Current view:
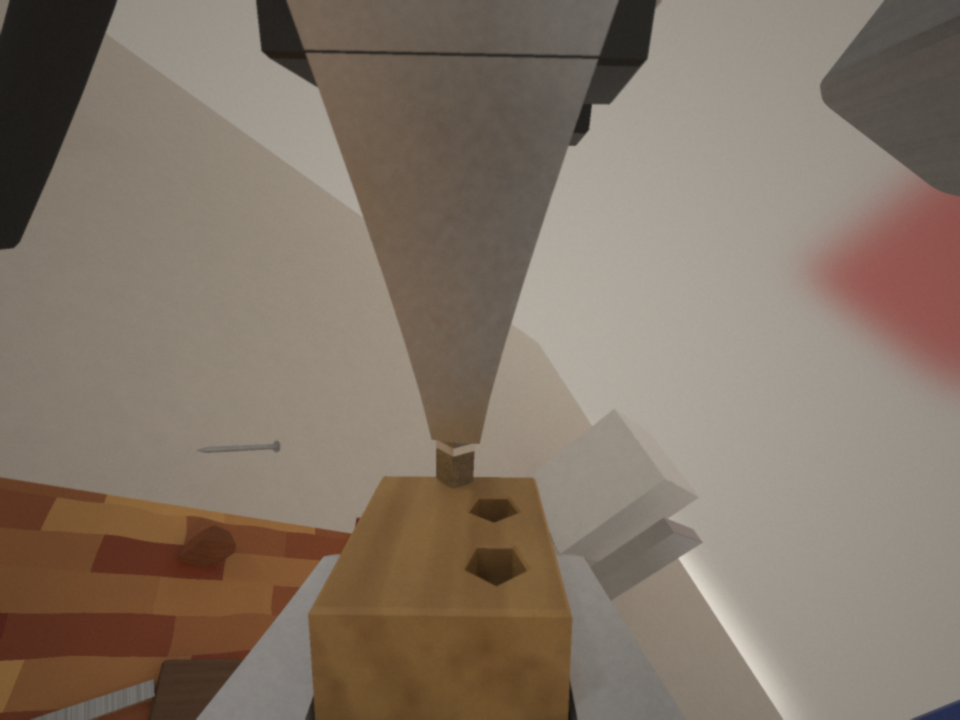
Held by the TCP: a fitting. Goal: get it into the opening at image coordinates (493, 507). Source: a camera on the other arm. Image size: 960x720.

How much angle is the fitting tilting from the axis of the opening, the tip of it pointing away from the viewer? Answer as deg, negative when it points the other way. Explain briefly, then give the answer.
If it were straight, the fitting would be seen about 65° from end-on
It's seen about 55° from end-on
Its rear end leans 65 - 55 = 10° toward the viewer, so its tip points away from the viewer
=> 10
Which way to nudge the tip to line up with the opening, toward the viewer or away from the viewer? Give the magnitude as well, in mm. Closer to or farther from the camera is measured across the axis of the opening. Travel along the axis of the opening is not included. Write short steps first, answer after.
Tip at (455, 477), opening at (493, 507)
Gap along the axis ≈ 0.8 mm
Pushed straight in, it lands at (455, 481)
Its miss has a component of 26.2 px away from the viewer
Scale that way ≈ 2.32 px/mm
Offset = 26.2 / 2.32 = 11.3 mm
=> toward, 11.3 mm
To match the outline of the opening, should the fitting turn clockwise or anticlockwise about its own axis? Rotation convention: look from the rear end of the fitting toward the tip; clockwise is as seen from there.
anticlockwise
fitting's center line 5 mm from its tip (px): (455, 457)
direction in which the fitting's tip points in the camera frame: [-0.04, 0.94, 0.33]
